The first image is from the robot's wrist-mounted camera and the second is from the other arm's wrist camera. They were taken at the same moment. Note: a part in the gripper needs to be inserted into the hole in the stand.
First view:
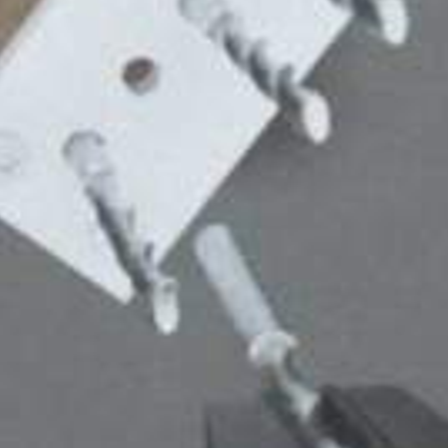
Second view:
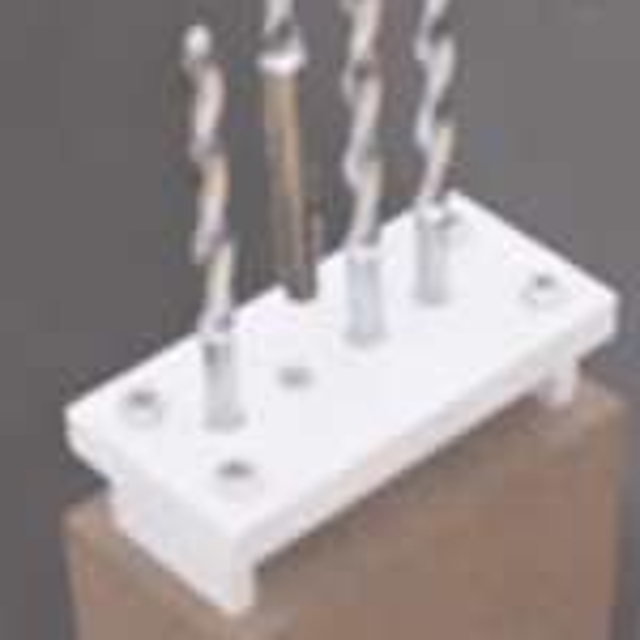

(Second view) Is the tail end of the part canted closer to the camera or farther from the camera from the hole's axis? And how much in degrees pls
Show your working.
Leading end at (302, 296)
30 mm back along its center line: (279, 27)
If it were straight, that would be at (292, 29)
The difference has a component of 2.7 px farther from the camera
At about 6.35 px/mm, that's 2.7 / 6.35 = 0.4 mm
Its tail end leans asin(0.4 / 30) = 1° that way, so its leading end points closer to the camera
Answer: 1° farther

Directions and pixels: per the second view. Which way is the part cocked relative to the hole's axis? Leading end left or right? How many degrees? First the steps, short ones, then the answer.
Leading end at (302, 296)
30 mm back along its center line: (279, 27)
If it were straight, that would be at (292, 29)
The difference has a component of 12.6 px left
At about 11.3 px/mm, that's 12.6 / 11.3 = 1.1 mm
Its tail end leans asin(1.1 / 30) = 2° that way, so its leading end points right
Answer: 2° right

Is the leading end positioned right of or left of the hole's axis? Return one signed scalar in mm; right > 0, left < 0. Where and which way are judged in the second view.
+1.0

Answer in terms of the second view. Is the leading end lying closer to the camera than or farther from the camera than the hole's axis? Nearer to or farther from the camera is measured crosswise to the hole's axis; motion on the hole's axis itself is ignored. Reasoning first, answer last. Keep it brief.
The second view: leading end at (302, 296), hole at (296, 375)
The first view: leading end at (215, 243), hole at (141, 76)
Let g be the gap along the axis, d the offset away from the second view's camera, and s the offset to the right in the second view
s ≈ 1.0 mm
In the second view it looks 7.6 mm out along the axis: 0.76 g + 0.65 d = 7.6
In the first view it looks 17.0 mm out along the axis: 0.3 g - 0.88 d + 0.36 s = 17.0
Solving: g = 20.3 mm, d = -12.0 mm
Answer: closer
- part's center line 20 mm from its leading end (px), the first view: (256, 321)
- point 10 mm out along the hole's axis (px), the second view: (292, 301)
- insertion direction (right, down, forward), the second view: [0.00, 0.69, 0.73]
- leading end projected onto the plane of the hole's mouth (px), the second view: (309, 452)
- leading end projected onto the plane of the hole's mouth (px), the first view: (174, 180)

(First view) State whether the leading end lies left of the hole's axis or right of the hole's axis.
right

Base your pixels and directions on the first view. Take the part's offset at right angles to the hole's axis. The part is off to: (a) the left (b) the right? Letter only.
b
